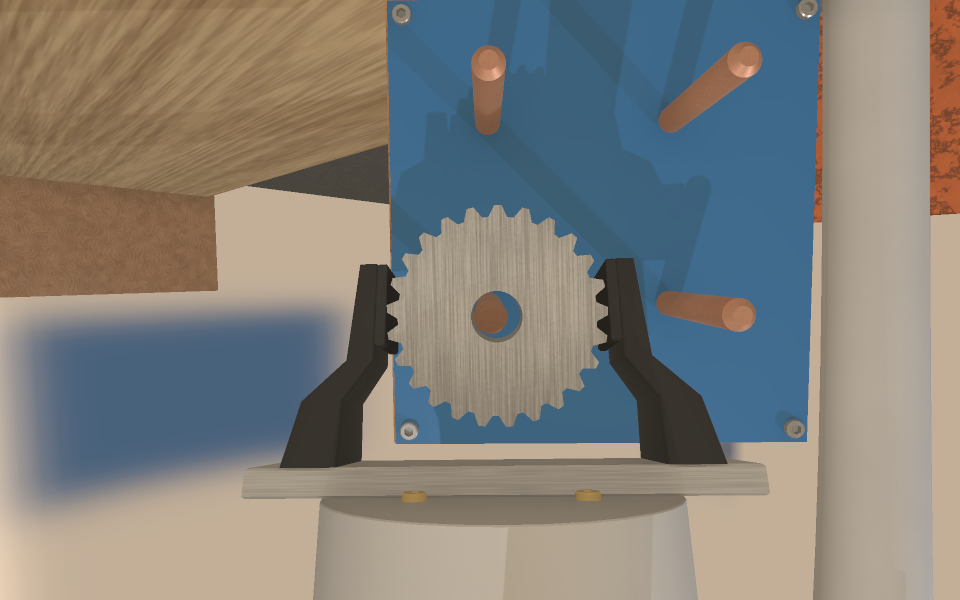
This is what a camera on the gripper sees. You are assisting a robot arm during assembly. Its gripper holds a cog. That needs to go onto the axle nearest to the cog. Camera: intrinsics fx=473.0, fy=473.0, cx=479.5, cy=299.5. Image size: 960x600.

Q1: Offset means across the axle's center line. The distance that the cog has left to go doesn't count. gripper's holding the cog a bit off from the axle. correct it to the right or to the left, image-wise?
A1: to the left
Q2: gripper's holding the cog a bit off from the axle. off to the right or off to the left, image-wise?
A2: to the right
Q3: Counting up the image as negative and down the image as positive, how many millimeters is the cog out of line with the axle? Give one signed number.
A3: -1.6 mm
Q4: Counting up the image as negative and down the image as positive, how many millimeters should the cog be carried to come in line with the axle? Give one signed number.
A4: +1.6 mm
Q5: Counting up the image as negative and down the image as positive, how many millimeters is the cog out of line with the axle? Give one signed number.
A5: -1.6 mm
